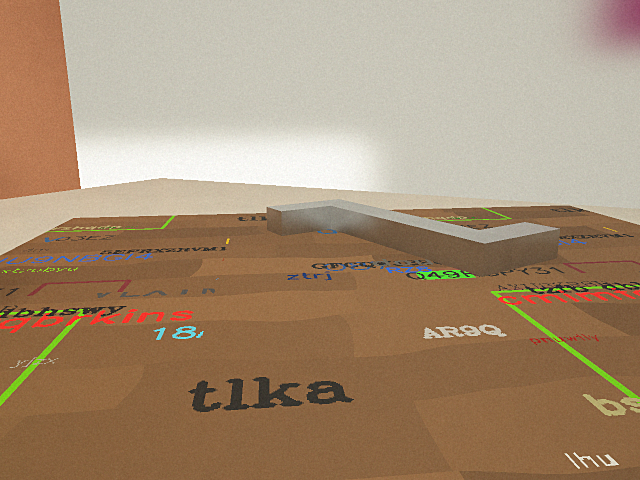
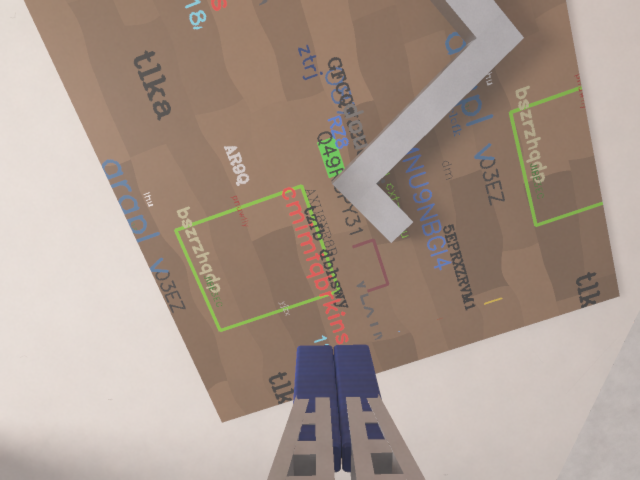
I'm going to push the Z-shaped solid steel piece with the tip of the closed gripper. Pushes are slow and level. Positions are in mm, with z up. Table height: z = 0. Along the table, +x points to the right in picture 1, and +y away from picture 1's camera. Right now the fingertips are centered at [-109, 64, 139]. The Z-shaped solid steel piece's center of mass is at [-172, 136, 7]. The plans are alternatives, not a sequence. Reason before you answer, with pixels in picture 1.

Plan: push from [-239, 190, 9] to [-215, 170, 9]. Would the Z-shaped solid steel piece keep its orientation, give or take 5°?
Center of mass: [395, 229]
Path: [272, 208] to [311, 214]
Looking along the push, its line passes 1 mm right of the center of mass.
That leaves almost no lever to turn it.
Answer: Yes

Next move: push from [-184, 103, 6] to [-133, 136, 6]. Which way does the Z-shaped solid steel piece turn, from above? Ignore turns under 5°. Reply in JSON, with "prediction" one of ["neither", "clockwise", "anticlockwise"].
Center of mass: [395, 229]
Path: [377, 246] to [471, 230]
Looking along the push, its line passes 21 mm right of the center of mass.
Pushing on the right turns it counterclockwise.
Answer: {"prediction": "anticlockwise"}

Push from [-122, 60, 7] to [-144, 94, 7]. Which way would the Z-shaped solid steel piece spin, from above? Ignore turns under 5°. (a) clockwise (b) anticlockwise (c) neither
Center of mass: [395, 229]
Path: [562, 273] to [473, 250]
Looking along the push, its line passes 1 mm right of the center of mass.
That leaves almost no lever to turn it.
Answer: c

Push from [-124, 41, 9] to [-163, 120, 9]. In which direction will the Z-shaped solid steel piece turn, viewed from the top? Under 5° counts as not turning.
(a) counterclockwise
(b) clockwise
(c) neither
Center of mass: [395, 229]
Path: [585, 283] to [417, 231]
The line of the push goes through the center of mass.
That leaves almost no lever to turn it.
Answer: c
